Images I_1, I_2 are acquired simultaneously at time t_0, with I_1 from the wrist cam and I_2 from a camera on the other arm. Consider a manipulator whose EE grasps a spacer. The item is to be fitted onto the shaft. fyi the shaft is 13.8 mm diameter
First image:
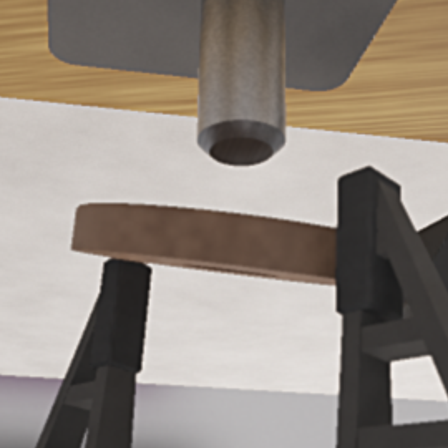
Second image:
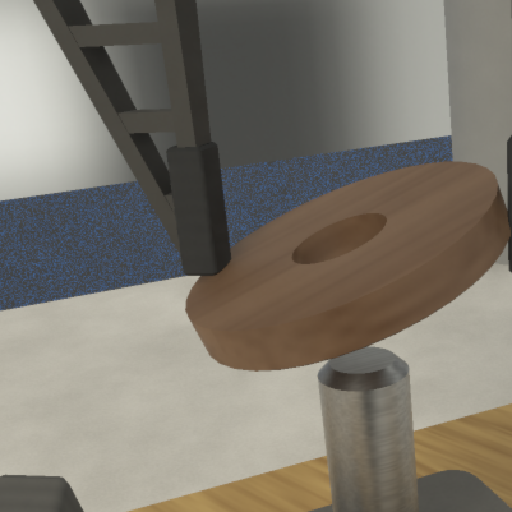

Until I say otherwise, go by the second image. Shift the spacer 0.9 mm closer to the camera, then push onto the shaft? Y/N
No. Tilt the spacer's back end 18 degrees right and 4 degrees farther from the camera, pivoting on its leading end. Then make that move, and slide it straight on.
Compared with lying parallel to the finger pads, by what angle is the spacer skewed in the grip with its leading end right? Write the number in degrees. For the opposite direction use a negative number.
+16
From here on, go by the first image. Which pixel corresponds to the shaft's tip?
(241, 152)
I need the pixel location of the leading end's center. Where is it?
(235, 227)
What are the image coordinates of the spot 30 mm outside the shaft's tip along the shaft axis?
(238, 342)
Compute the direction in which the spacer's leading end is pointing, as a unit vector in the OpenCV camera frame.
[0.13, -0.99, 0.02]
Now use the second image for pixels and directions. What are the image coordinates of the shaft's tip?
(362, 359)
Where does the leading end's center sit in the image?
(356, 276)
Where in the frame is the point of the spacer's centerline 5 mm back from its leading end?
(343, 246)
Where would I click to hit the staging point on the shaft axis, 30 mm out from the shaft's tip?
(343, 159)
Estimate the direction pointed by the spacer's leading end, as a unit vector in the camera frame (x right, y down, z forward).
[0.35, 0.81, 0.47]
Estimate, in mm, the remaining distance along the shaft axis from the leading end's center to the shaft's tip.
12.7 mm
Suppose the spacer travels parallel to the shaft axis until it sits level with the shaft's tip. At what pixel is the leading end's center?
(363, 357)
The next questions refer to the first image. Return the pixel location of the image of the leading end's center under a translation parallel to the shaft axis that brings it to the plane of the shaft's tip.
(236, 150)
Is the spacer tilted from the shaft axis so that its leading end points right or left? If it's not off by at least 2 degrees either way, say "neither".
Right
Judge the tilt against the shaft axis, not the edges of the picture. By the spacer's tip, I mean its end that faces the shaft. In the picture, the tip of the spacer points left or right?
right
